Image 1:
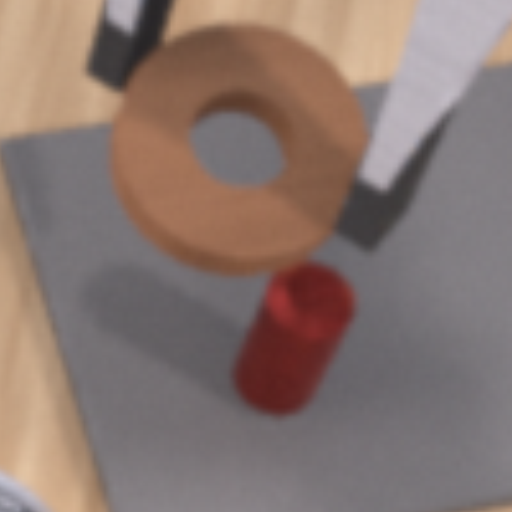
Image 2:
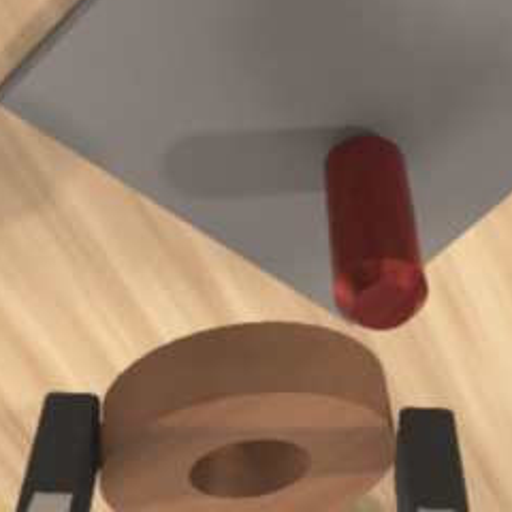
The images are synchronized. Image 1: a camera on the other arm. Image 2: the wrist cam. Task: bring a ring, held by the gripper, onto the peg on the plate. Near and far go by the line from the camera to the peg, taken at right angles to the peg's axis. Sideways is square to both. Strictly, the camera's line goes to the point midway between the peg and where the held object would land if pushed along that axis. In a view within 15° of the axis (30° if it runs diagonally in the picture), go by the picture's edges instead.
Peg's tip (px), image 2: (382, 307)
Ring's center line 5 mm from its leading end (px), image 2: (248, 446)
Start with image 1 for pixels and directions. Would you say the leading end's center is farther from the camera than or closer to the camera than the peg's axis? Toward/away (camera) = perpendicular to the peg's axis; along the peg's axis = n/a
Farther
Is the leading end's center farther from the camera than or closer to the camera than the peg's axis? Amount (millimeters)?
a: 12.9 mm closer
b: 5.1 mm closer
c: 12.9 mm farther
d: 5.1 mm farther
d
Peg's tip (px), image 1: (315, 290)
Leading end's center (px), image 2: (244, 397)
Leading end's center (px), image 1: (232, 160)
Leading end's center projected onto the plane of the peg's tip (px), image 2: (245, 301)
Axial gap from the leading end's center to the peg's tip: 12.7 mm
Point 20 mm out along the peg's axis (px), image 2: (404, 468)
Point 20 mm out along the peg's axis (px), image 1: (354, 207)
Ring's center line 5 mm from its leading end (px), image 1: (239, 145)
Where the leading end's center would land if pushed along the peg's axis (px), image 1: (211, 213)
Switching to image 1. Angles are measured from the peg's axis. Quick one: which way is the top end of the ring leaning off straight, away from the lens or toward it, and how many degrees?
Toward the lens, 12°
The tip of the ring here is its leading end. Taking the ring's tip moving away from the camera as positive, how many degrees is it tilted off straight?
12°
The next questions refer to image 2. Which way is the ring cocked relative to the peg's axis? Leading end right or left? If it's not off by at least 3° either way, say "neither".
Left
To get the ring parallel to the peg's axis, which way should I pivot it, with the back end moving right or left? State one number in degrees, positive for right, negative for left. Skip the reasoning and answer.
-4
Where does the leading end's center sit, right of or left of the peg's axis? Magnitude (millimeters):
Left, 16.9 mm
